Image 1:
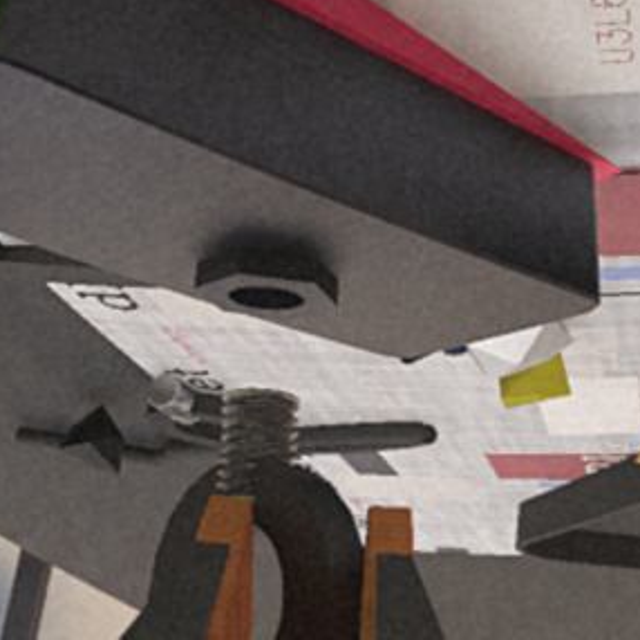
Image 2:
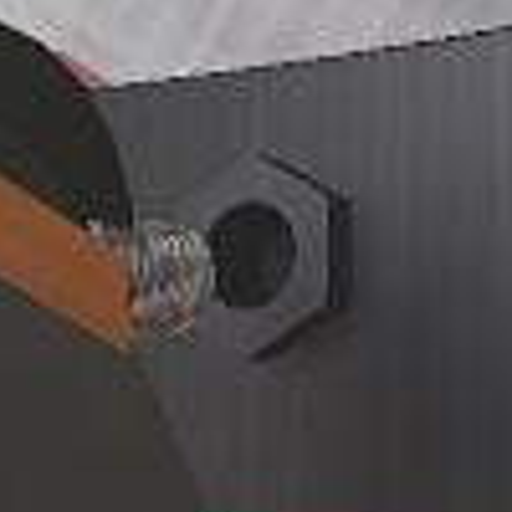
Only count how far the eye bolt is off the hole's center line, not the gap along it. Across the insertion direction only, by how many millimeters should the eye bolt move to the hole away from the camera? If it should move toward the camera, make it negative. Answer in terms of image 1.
+4 mm
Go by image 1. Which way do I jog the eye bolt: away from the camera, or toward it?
away
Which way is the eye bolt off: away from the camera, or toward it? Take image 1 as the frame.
toward
